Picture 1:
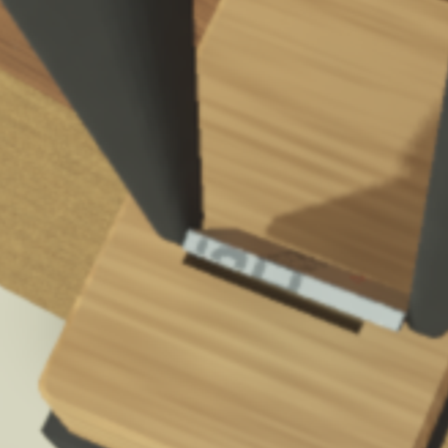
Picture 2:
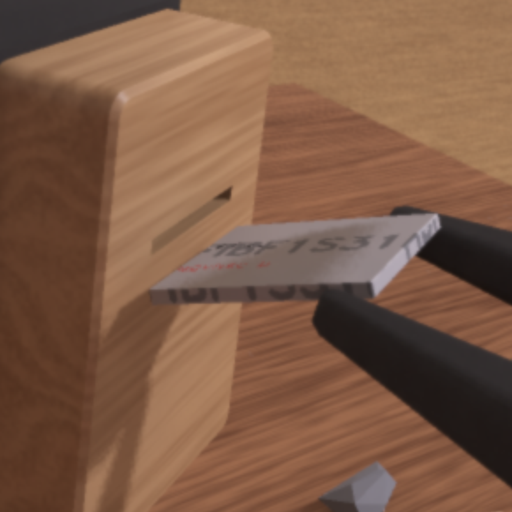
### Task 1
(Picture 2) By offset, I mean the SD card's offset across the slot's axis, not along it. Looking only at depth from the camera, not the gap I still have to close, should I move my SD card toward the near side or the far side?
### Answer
Toward the far side.

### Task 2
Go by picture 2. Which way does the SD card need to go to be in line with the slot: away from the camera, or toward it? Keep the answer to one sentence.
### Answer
It needs to go away from the camera.

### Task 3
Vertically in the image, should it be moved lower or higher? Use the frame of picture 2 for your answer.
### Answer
Higher

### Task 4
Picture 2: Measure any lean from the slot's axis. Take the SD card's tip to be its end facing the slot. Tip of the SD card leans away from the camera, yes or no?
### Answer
Yes

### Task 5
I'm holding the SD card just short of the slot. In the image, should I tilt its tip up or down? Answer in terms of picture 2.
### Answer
Up

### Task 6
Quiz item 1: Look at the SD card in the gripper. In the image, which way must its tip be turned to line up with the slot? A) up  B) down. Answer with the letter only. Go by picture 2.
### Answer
A
